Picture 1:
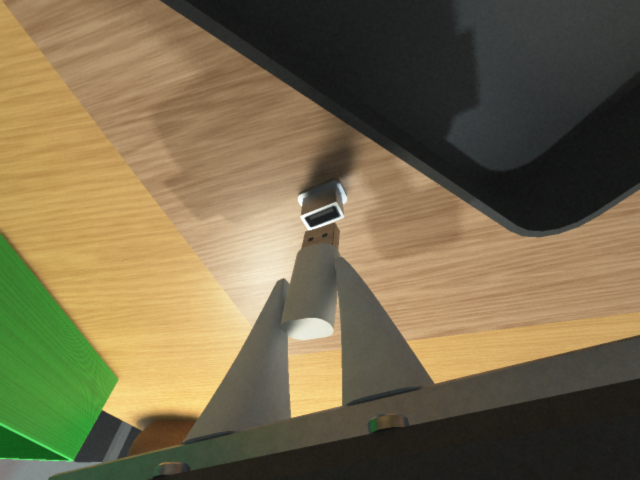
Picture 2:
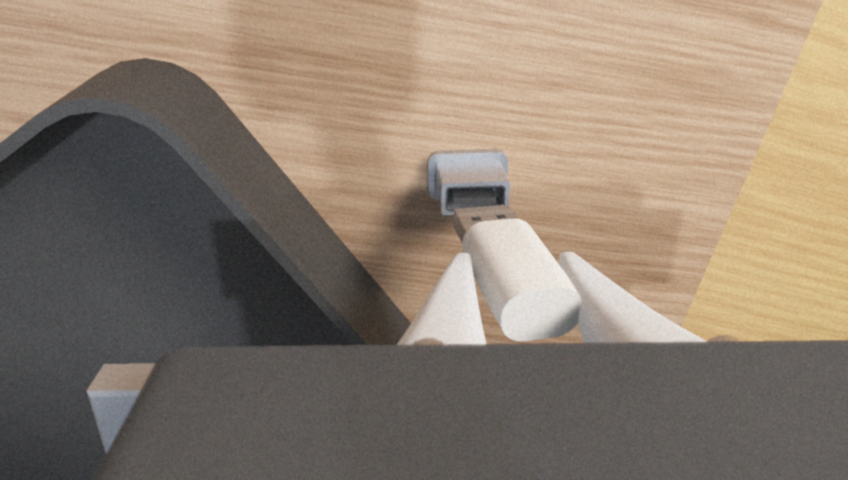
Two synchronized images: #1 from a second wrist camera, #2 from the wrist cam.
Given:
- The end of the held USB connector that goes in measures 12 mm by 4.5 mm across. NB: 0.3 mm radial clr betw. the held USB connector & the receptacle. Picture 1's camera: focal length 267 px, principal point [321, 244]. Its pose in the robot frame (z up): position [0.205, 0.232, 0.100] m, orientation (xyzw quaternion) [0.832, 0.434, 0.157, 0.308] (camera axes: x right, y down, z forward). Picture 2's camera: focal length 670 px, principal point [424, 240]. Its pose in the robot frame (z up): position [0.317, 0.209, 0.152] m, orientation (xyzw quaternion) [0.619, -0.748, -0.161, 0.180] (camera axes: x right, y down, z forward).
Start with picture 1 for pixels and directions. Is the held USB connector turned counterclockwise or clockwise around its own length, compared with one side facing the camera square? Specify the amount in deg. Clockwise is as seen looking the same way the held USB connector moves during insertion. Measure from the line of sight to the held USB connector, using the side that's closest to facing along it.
32 degrees counterclockwise
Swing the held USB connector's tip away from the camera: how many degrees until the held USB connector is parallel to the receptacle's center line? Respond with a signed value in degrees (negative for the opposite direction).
3
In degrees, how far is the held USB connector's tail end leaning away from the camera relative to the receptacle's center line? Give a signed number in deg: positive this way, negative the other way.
3
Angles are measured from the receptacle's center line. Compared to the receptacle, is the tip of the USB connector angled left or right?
Right.
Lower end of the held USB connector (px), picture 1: [322, 231]
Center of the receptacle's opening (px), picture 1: [322, 216]
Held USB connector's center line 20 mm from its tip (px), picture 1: [315, 273]
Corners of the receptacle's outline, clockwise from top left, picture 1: [304, 217], [334, 205], [340, 216], [310, 227]
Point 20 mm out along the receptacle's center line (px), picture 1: [322, 251]
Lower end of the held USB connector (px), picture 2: [481, 216]
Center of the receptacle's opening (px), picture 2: [475, 198]
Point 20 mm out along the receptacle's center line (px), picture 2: [489, 239]
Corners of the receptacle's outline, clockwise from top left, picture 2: [447, 188], [504, 186], [503, 207], [447, 209]
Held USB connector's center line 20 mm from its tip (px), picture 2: [508, 261]
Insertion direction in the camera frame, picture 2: [-0.07, -0.46, 0.88]
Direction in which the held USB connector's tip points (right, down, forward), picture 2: [-0.18, -0.45, 0.87]
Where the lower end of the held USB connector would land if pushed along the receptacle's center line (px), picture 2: [475, 198]
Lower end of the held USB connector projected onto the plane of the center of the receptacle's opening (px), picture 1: [322, 216]
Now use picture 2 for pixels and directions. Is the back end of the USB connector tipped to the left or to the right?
right
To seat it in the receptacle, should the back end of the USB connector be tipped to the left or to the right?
left
